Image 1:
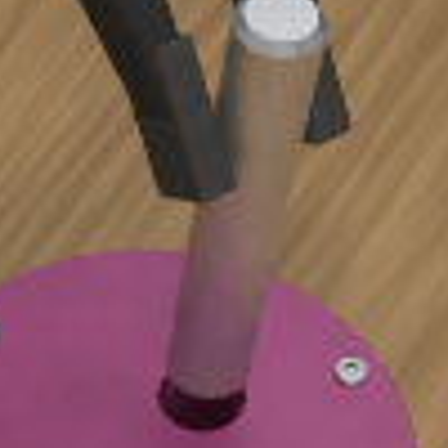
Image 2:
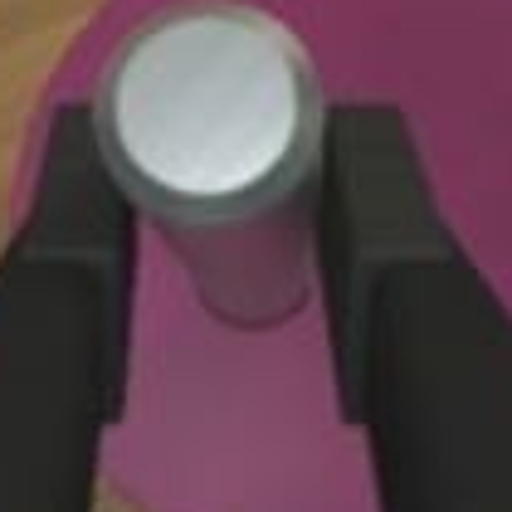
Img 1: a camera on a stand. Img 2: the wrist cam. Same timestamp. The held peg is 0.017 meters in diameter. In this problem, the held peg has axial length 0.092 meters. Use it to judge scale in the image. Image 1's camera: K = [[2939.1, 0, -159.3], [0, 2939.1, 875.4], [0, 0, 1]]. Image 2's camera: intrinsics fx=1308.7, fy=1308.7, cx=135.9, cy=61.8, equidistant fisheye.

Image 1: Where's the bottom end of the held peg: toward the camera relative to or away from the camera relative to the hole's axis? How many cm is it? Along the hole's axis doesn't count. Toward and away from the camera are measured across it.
toward, 0.02 cm
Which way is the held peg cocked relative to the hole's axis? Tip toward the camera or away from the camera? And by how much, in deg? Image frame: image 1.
toward, 4.0°
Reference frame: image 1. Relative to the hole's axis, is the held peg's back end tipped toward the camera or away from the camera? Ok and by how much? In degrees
away, 4.0°
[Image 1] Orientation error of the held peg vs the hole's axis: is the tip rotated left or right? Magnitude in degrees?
left, 2.9°
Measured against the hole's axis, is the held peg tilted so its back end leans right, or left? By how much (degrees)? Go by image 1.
right, 2.9°
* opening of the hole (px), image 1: (201, 396)
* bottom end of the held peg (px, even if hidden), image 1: (205, 371)
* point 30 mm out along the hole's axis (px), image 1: (214, 300)
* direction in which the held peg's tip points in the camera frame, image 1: [-0.04, 0.52, 0.85]
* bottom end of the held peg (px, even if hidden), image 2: (255, 261)
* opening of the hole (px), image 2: (252, 271)
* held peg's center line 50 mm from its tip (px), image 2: (236, 202)
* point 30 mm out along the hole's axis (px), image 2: (263, 239)
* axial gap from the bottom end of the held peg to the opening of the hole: 0.83 cm
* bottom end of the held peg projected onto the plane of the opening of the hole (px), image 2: (253, 269)
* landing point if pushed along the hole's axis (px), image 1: (202, 397)
